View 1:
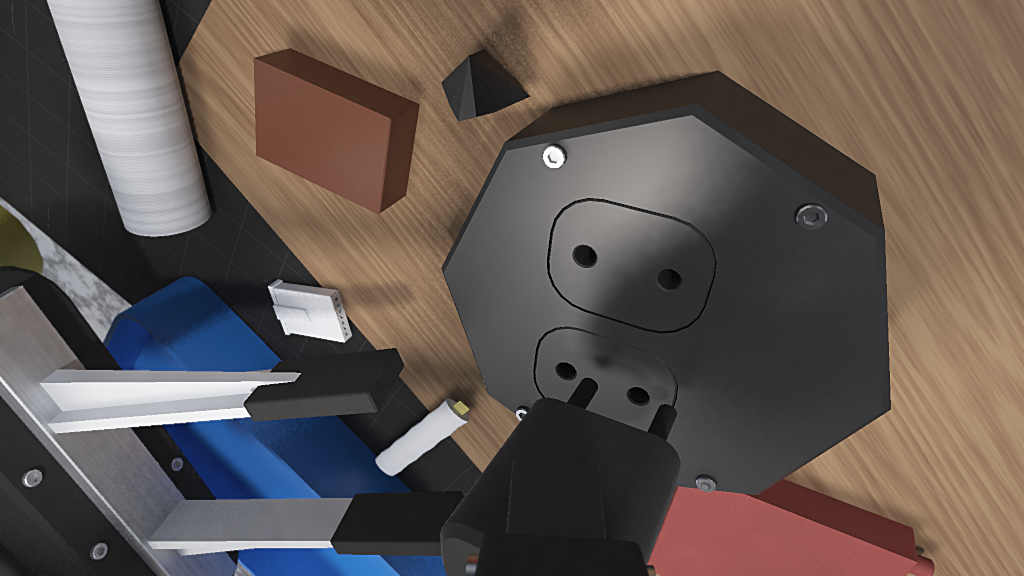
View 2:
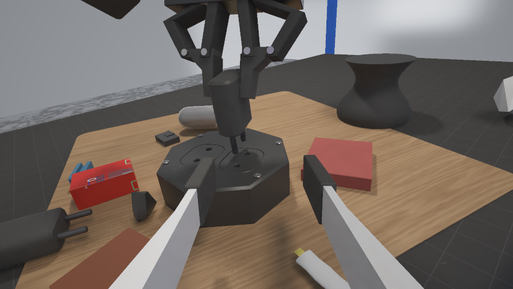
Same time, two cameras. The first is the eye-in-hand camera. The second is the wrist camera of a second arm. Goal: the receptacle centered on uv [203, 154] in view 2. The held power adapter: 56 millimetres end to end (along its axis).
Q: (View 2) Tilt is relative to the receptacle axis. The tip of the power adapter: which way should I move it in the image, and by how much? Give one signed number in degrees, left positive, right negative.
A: 3°
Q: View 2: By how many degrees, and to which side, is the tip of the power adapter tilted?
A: 3° to the right
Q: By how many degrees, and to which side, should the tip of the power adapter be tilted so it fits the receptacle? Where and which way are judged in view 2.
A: 3° to the left
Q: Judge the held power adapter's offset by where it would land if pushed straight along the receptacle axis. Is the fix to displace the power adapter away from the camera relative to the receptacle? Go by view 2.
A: Yes
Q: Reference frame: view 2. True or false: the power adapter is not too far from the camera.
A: True
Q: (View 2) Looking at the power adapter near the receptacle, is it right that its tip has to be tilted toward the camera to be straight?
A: Yes
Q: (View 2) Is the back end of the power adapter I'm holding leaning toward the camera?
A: Yes.
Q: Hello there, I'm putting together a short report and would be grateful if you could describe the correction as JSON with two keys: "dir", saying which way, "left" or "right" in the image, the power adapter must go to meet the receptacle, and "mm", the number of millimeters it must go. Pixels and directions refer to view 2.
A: {"dir": "left", "mm": 29}
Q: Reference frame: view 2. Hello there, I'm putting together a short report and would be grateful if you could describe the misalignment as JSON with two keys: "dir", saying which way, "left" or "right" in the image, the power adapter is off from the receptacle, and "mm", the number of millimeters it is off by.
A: {"dir": "right", "mm": 29}
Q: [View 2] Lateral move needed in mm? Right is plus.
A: -29 mm
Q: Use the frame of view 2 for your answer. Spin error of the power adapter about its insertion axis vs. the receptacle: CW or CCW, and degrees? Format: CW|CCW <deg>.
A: CCW 4
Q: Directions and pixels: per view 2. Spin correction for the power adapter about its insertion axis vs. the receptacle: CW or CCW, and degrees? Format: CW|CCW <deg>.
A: CW 4
